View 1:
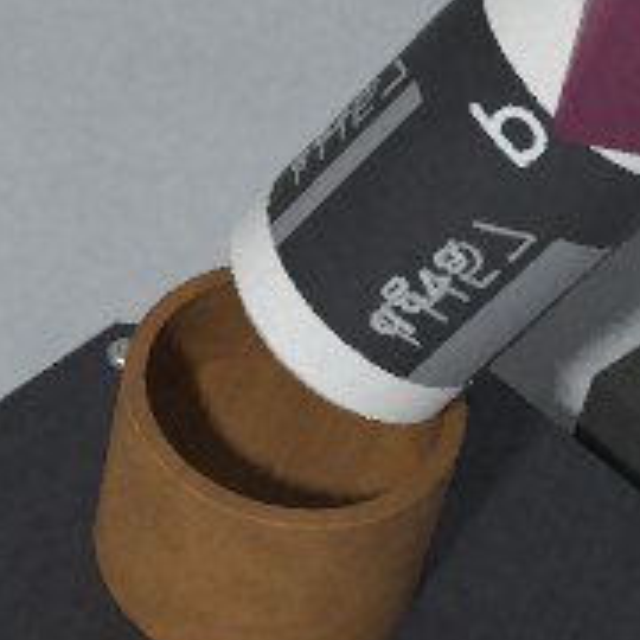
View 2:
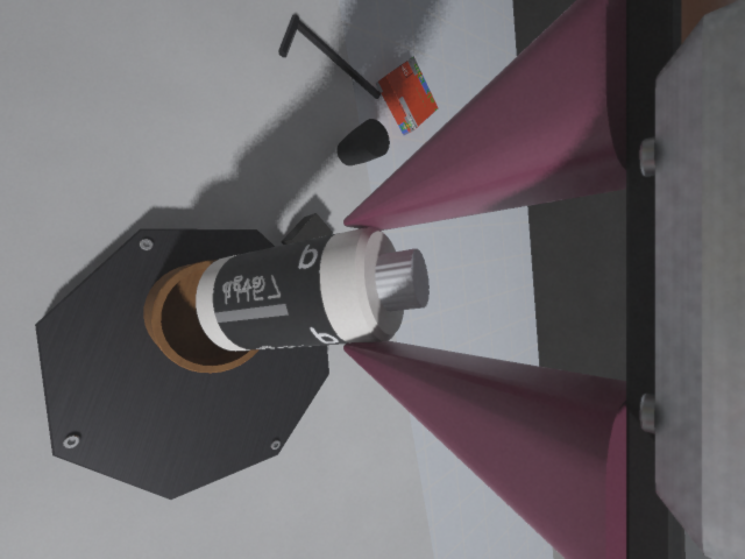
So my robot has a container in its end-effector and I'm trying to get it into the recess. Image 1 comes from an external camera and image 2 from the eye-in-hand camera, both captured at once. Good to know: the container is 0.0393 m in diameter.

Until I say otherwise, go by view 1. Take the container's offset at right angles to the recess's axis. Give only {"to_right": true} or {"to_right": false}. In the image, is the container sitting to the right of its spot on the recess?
{"to_right": true}
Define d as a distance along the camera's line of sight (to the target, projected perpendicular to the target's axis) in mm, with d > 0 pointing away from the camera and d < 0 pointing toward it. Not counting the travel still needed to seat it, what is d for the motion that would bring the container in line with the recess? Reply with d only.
-6.2
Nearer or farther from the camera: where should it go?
nearer
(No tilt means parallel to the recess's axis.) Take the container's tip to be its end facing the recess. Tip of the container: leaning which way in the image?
Left
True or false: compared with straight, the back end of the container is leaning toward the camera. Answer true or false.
false
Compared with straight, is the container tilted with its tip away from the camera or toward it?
It's tilted with its tip toward the camera.
